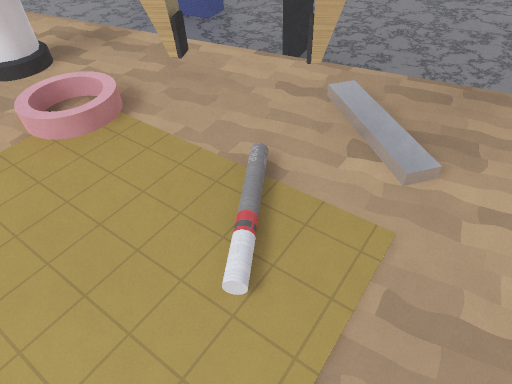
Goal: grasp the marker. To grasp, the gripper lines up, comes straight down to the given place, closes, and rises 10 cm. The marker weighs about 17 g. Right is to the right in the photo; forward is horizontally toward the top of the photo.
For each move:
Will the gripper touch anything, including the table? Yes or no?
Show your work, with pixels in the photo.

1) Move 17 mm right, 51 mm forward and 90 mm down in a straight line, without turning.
Path of the gripper's tip: (244, 56) to (273, 139)
Height above the table: 124 mm to 35 mm
Nothing is in the way.
Answer: No
